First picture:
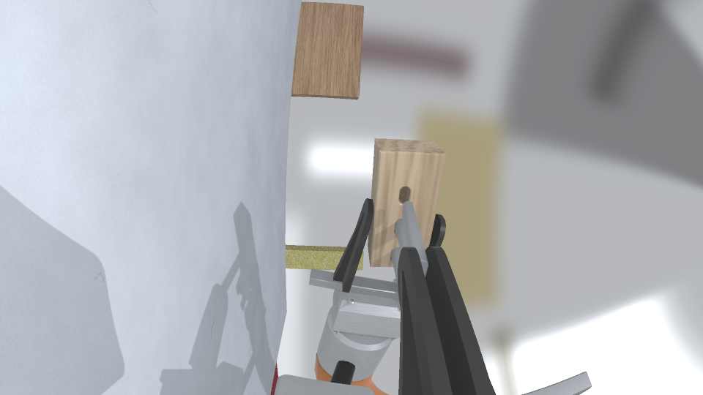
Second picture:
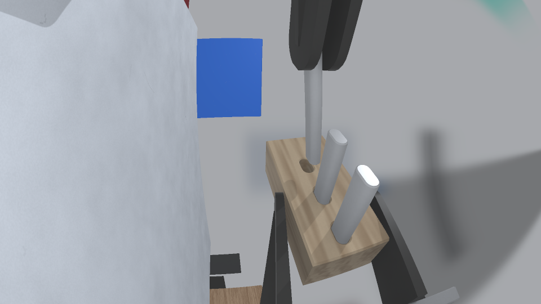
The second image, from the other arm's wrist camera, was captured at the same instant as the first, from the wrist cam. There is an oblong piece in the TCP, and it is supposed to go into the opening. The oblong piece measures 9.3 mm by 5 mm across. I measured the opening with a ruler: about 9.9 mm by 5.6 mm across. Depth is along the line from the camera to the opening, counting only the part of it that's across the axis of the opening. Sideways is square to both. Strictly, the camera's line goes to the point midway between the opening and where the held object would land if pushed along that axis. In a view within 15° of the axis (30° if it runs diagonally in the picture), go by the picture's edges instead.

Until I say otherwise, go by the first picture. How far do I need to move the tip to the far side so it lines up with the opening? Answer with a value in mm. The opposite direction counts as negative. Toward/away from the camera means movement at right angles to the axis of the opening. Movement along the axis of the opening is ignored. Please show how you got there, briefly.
The first picture: tip at x=407, y=209, opening at x=404, y=196
The second picture: tip at x=312, y=159, opening at x=306, y=164
Let g be the gap along the axis, d the offset away from the first picture's camera, and s the offset to the right in the first picture
s ≈ -1.1 mm
In the first picture it looks 6.5 mm out along the axis: 0.49 g + 0.87 d + 0.01 s = 6.5
In the second picture it looks 2.9 mm out along the axis: 0.76 g - 0.4 d + 0.52 s = 2.9
Solving: g = 6.6 mm, d = 3.8 mm
Final answer: -3.8
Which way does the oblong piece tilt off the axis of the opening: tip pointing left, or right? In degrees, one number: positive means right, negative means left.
4
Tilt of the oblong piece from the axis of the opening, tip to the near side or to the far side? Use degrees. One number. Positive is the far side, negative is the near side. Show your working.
Tip at x=407, y=209
30 mm back along its center line: x=414, y=240
If it were straight, that would be at x=421, y=246
The difference has a component of 7.0 px to the near side
At about 1.92 px/mm, that's 7.0 / 1.92 = 3.6 mm
Its back end leans asin(3.6 / 30) = 7° that way, so its tip points to the far side
Final answer: 7
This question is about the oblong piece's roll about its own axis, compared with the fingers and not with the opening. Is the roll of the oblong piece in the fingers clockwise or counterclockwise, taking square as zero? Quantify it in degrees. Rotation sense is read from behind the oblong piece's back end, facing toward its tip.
clockwise, 2°
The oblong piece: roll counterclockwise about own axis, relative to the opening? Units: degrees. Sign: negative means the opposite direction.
-2
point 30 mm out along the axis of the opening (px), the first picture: x=417, y=229
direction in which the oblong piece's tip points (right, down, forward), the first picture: [0.07, -0.39, 0.92]
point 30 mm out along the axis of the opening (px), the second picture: x=316, y=107
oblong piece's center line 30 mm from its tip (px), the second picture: x=313, y=94
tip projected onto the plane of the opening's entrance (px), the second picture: x=310, y=170
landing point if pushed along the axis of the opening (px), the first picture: x=404, y=202
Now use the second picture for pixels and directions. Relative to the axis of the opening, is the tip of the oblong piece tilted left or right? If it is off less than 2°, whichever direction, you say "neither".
right
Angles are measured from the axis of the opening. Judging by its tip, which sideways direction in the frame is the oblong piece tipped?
Right
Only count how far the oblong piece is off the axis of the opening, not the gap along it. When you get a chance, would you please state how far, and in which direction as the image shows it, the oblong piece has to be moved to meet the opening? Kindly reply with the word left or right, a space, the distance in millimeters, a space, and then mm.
left 2.3 mm
